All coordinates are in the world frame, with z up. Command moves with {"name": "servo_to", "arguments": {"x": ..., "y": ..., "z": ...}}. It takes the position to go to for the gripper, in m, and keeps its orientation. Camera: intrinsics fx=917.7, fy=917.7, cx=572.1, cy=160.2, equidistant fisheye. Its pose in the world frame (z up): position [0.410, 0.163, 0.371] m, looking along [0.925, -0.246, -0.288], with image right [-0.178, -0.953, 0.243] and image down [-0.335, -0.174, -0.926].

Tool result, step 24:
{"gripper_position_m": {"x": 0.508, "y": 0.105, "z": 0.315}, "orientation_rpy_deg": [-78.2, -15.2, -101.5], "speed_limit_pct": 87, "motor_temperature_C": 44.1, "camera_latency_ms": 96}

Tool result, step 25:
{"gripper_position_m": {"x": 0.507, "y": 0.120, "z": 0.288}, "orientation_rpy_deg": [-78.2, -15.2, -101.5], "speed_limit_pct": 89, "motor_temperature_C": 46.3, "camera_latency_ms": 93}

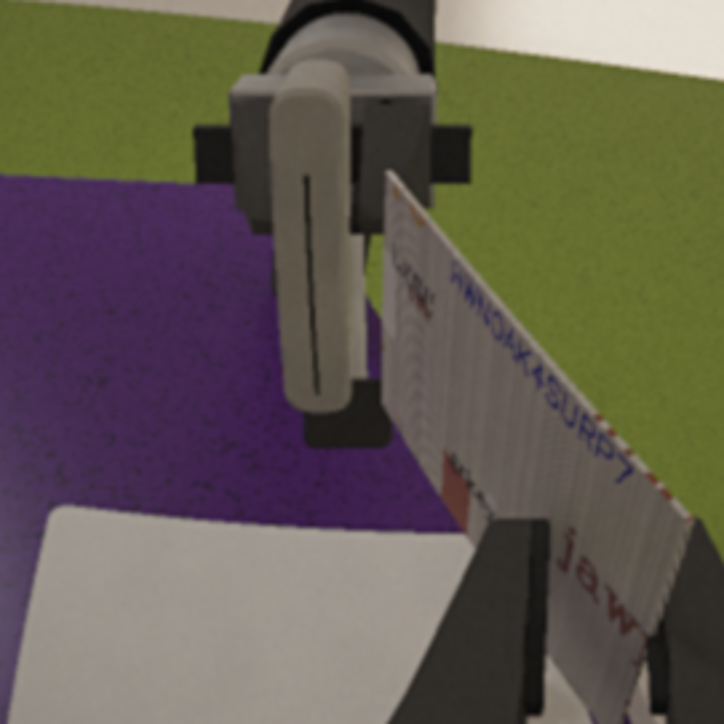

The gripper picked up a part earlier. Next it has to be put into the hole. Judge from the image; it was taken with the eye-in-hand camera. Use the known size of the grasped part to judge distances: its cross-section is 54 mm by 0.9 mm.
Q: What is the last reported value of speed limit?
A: 89%
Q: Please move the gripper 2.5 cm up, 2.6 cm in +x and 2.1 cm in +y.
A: {"name": "servo_to", "arguments": {"x": 0.533, "y": 0.141, "z": 0.313}}
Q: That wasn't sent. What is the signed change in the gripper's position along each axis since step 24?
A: {"x": -0.001, "y": 0.015, "z": -0.027}
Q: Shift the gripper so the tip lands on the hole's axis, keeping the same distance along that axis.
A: {"name": "servo_to", "arguments": {"x": 0.506, "y": 0.134, "z": 0.273}}
